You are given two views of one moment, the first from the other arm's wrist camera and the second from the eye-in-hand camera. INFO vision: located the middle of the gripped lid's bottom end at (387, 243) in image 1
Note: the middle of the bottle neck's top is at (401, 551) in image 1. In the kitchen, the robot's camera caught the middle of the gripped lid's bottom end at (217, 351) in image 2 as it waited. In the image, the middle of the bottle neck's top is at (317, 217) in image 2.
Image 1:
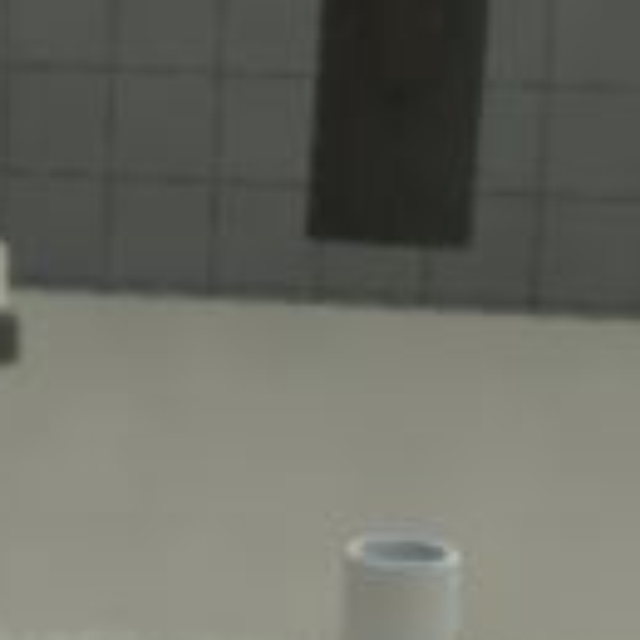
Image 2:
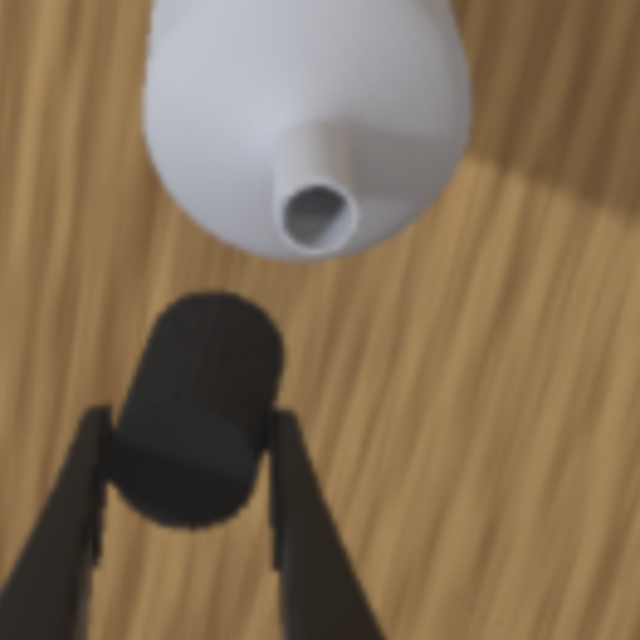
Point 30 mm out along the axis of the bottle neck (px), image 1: (418, 240)
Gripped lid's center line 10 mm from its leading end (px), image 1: (395, 139)
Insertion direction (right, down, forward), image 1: [-0.02, 0.96, 0.28]
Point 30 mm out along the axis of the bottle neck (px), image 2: (327, 337)
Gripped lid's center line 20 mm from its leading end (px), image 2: (188, 444)
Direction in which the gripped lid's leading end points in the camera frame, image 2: [0.15, -0.54, 0.83]
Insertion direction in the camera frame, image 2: [0.00, -0.56, 0.83]
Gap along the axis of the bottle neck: 27.4 mm
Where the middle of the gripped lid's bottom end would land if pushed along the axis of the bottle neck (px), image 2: (218, 241)
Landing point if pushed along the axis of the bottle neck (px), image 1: (373, 516)
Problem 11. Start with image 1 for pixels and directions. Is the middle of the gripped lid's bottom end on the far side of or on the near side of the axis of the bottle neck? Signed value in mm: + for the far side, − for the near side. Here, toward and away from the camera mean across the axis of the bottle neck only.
12.6
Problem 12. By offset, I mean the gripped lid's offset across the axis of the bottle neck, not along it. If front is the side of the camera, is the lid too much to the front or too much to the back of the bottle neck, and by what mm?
Too much to the back, 12.6 mm.
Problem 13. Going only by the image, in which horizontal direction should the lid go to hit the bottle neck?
Rightward
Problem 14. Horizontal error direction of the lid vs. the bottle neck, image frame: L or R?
L
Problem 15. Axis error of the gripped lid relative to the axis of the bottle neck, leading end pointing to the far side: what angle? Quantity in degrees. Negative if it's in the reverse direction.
-8
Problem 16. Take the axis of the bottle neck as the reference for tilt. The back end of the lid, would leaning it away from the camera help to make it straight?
No
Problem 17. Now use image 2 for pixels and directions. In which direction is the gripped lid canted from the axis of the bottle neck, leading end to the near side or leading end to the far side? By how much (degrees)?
Far side, 1°
